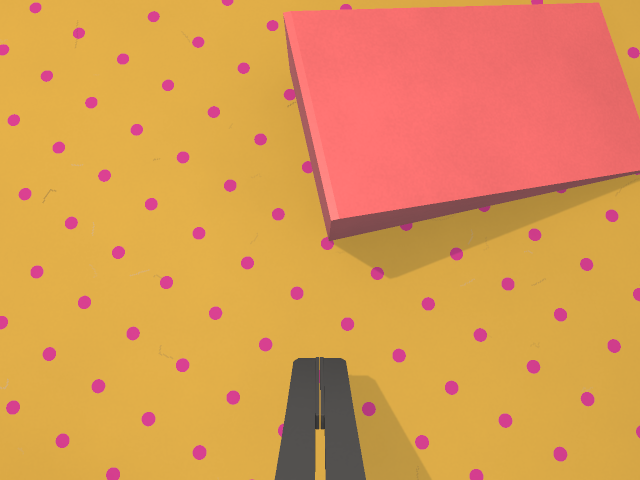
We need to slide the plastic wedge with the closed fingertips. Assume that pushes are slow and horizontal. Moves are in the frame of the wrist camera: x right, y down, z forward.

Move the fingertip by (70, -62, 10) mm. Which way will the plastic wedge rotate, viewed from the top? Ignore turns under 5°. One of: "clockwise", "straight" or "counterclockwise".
counterclockwise

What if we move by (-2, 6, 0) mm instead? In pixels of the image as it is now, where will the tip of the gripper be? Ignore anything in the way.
(312, 387)
